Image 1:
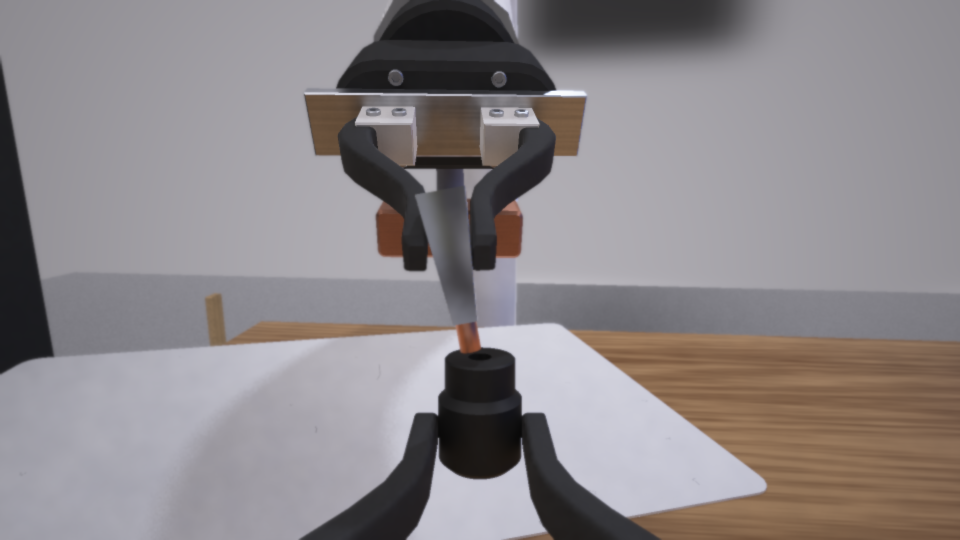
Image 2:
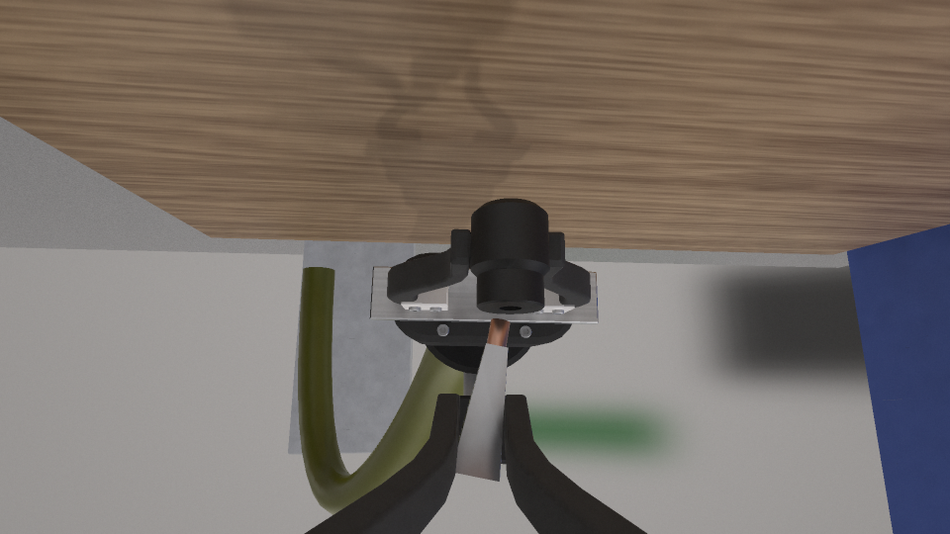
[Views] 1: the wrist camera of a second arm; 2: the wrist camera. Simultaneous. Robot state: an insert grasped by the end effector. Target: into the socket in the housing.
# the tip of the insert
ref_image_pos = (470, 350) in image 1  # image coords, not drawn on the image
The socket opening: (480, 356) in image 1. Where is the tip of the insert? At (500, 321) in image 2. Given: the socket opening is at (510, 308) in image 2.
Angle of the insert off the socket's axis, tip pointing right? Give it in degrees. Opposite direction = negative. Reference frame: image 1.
+10

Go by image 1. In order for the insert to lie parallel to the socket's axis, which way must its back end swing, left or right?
right

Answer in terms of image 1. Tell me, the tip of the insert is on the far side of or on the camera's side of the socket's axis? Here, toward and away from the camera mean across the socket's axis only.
camera's side

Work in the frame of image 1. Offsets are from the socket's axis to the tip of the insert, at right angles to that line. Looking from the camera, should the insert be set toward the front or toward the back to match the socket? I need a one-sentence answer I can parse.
It should be set toward the back.

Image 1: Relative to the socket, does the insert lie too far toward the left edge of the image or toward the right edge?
It lies too far toward the left edge.

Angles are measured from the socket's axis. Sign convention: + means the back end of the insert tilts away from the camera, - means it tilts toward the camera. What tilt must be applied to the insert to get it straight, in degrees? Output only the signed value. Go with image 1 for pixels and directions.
-3

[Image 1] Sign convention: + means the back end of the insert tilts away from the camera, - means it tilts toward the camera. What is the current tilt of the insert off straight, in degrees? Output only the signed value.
+3
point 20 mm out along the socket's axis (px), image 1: (480, 265)
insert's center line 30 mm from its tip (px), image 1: (444, 208)
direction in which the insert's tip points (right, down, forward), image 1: [0.18, 0.98, 0.06]
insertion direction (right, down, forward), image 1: [0.00, 0.99, 0.12]
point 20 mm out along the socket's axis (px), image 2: (511, 399)
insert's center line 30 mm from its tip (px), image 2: (476, 457)
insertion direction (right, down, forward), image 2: [0.01, -0.96, 0.28]
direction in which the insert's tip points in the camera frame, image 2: [0.19, -0.92, 0.34]
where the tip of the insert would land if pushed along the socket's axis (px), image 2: (500, 310)
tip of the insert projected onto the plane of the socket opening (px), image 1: (470, 361)

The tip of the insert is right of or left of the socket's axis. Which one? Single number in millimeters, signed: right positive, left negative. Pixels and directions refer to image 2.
-2.3
